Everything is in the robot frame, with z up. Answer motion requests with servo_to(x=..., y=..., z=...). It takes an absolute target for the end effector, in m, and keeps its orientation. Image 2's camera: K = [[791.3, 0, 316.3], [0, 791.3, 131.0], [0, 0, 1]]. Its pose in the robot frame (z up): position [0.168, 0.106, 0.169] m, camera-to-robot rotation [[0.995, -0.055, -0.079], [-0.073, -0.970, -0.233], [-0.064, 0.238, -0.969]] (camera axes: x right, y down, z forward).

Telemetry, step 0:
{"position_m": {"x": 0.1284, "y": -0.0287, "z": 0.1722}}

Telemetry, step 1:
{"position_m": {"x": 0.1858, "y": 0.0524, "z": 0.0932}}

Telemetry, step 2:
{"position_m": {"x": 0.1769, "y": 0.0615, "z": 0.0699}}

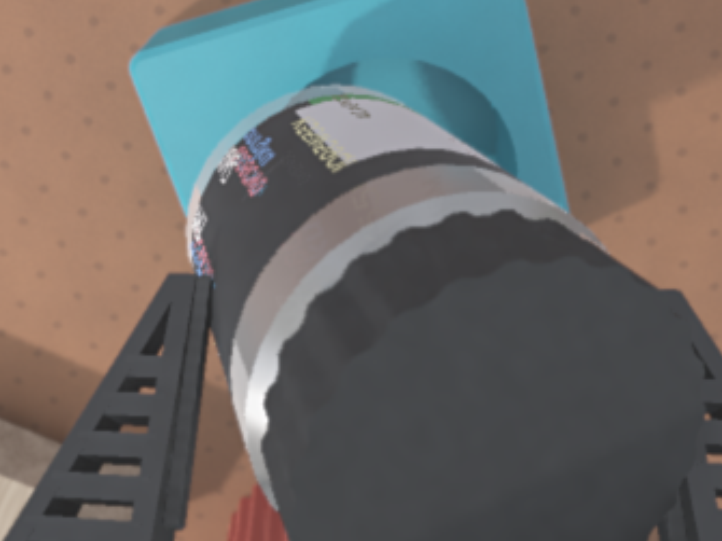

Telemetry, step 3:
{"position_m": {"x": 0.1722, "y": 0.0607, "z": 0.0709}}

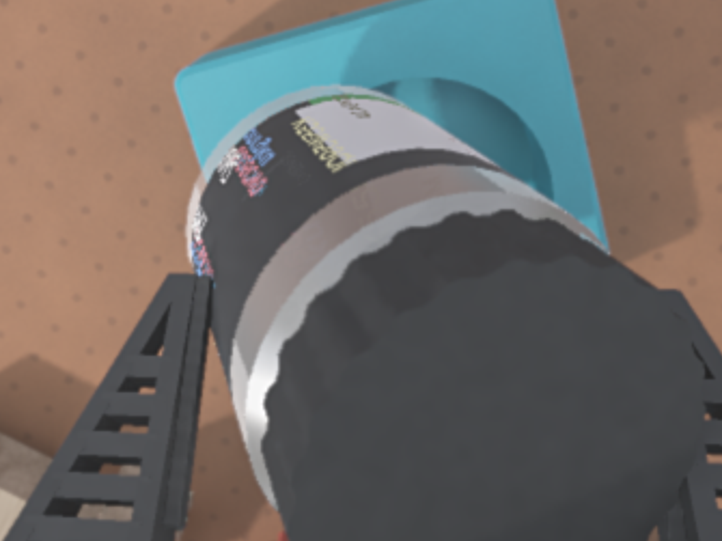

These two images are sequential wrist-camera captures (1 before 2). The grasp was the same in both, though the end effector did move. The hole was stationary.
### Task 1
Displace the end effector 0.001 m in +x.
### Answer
servo_to(x=0.1732, y=0.0607, z=0.0709)

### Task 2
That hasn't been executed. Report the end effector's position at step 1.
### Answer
{"x": 0.1858, "y": 0.0524, "z": 0.0932}
